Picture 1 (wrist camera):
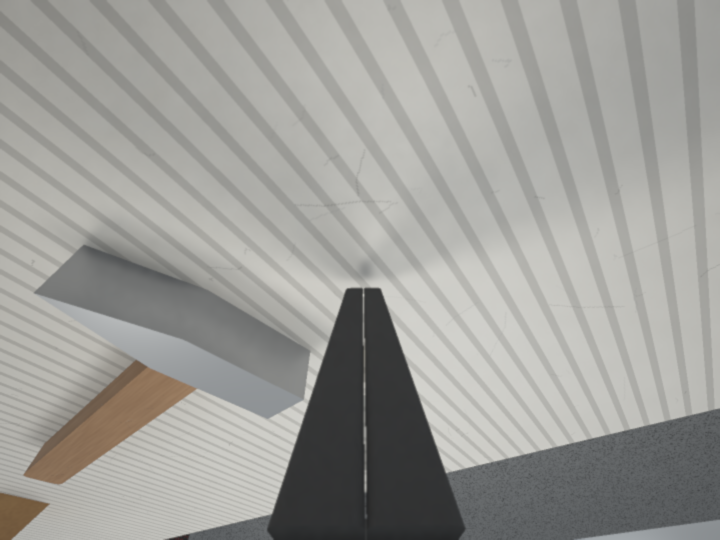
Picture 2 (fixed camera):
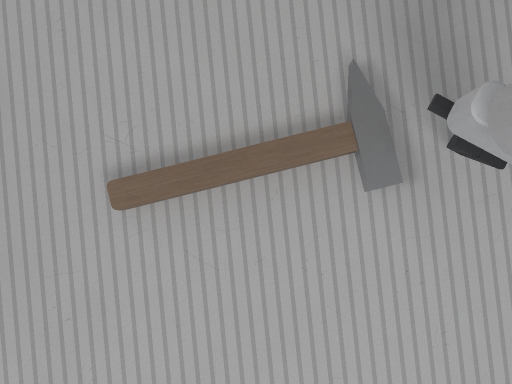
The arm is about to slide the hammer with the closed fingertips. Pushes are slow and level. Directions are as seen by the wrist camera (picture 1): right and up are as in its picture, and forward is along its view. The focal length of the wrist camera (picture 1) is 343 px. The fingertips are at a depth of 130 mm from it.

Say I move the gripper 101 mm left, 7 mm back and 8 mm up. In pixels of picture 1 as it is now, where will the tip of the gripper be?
(82, 272)

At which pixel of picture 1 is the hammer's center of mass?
(200, 356)

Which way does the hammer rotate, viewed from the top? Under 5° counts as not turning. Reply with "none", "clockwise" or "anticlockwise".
anticlockwise

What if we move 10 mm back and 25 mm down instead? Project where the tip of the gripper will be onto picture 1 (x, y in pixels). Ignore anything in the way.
(363, 365)

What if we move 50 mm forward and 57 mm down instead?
(362, 395)

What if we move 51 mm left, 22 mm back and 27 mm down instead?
(201, 383)
